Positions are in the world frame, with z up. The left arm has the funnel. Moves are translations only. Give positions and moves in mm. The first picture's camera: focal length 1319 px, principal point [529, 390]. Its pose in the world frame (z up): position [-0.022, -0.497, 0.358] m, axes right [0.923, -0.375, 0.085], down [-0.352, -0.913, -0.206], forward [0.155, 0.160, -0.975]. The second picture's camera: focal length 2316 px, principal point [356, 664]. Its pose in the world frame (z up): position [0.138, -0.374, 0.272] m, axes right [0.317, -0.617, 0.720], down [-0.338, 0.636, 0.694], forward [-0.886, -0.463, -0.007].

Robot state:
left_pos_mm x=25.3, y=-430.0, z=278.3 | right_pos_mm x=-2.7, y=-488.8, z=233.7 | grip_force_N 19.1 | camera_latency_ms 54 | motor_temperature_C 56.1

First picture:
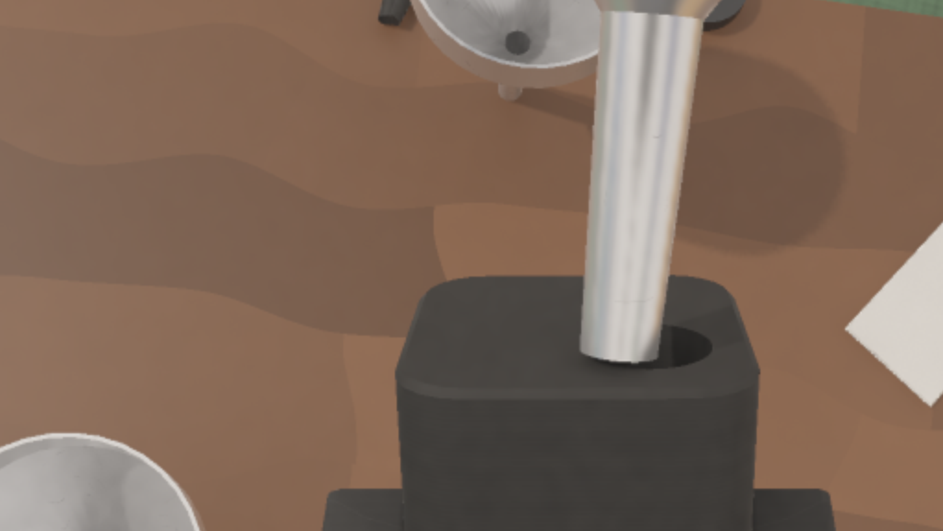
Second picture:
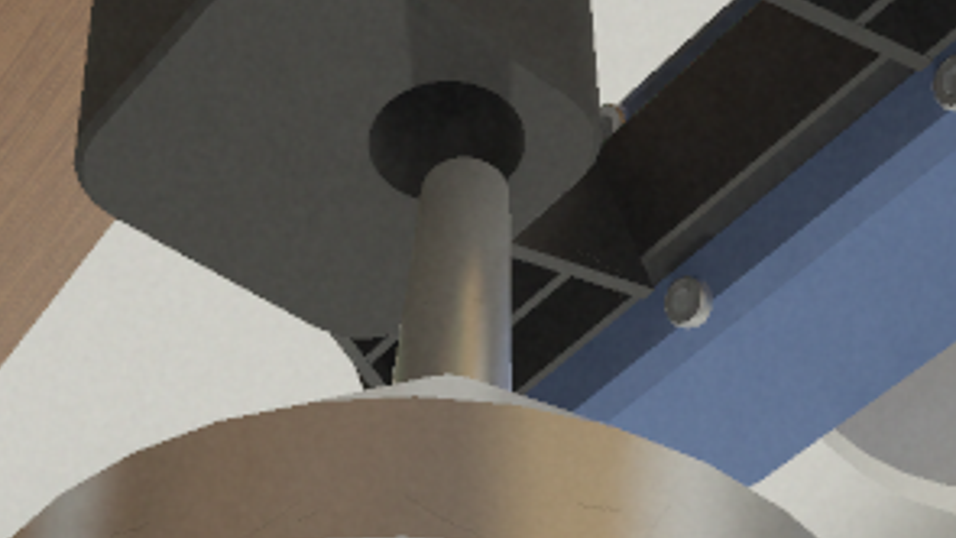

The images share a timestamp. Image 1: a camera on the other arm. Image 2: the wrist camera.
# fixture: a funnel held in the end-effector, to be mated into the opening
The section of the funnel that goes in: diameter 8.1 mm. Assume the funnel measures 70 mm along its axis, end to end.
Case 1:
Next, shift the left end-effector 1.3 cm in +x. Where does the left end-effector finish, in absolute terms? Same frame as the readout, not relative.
x=38.3, y=-430.0, z=278.3
